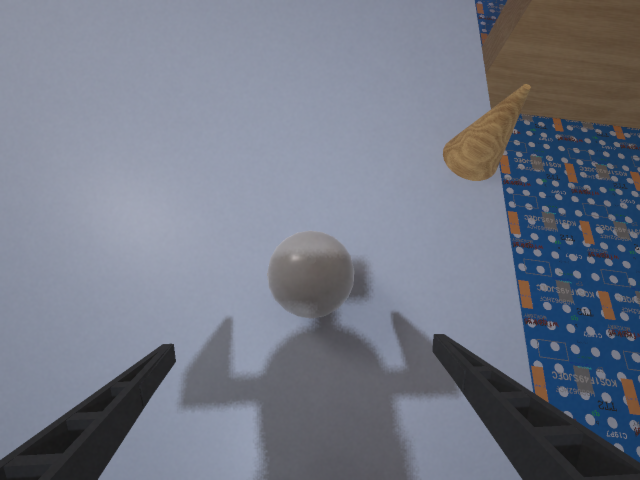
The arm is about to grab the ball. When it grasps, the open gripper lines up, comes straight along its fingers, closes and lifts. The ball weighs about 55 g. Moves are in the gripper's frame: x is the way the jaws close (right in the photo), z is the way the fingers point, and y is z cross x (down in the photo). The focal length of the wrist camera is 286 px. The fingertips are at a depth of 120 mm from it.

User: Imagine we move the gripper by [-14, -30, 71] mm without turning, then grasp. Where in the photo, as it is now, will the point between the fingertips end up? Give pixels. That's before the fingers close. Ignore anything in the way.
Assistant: [283, 243]

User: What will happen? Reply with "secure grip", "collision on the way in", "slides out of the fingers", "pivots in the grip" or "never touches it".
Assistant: slides out of the fingers

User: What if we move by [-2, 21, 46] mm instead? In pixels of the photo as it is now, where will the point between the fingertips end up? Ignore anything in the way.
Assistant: [303, 335]

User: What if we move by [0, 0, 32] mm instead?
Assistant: [306, 312]
